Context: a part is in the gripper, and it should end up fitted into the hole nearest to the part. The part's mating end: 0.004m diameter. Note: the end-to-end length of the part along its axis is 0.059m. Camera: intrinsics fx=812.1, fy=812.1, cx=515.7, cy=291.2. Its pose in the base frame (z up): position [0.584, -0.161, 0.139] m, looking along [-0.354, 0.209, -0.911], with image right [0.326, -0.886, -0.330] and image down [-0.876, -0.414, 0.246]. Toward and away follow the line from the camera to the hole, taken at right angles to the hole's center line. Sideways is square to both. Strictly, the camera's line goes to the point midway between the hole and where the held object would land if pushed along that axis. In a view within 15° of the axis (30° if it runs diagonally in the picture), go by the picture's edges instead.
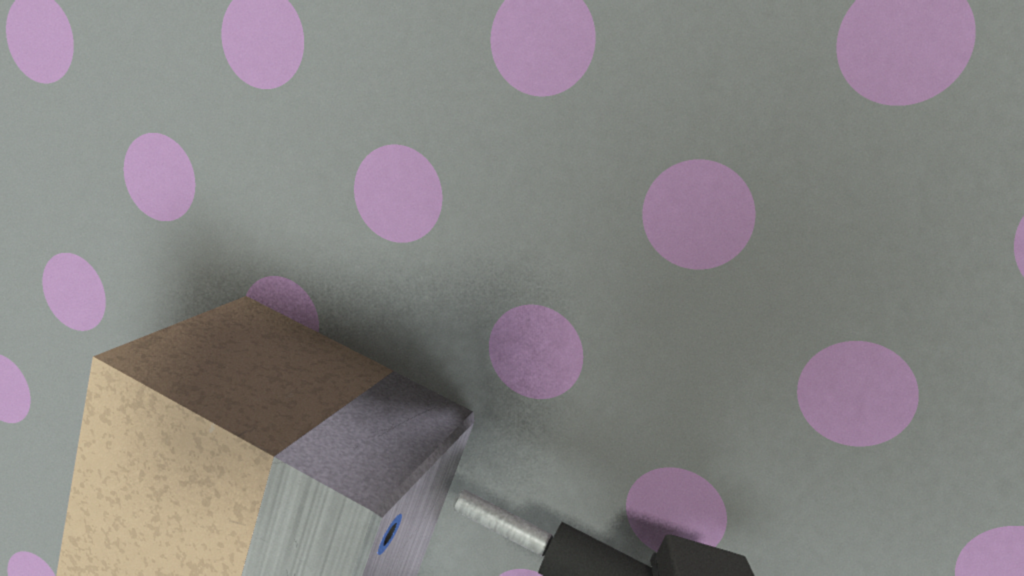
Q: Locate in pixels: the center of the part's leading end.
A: (456, 498)

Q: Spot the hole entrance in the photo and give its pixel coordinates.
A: (389, 534)

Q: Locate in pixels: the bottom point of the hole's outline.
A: (383, 546)

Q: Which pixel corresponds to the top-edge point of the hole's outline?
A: (396, 522)

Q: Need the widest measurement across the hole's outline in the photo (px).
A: 27 px

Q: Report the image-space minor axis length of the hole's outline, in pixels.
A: 5 px

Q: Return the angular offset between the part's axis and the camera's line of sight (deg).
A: 80°

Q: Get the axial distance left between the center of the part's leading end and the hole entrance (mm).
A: 6.6 mm

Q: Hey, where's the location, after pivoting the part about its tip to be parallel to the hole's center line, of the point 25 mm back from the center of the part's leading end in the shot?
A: (587, 568)

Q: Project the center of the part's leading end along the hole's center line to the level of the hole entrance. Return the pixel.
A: (424, 480)

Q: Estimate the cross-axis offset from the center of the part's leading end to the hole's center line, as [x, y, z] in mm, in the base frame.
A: [-5.8, 0.0, 9.4]

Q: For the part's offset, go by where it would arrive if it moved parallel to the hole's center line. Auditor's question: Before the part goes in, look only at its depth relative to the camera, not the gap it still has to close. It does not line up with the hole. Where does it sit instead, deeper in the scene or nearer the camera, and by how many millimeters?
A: Deeper in the scene, 3.8 mm

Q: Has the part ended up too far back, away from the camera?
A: Yes

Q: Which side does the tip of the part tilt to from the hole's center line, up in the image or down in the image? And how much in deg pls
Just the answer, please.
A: down, 1°

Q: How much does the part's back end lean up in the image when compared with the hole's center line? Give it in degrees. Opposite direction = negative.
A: +1

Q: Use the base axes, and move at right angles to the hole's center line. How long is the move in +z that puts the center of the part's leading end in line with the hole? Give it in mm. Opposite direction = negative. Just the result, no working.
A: +9.4

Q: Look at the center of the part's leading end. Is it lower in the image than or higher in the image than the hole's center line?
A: higher

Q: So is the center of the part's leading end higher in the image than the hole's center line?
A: yes

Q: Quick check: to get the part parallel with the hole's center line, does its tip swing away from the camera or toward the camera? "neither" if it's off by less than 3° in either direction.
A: neither

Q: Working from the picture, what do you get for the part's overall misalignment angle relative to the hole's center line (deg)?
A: 1°
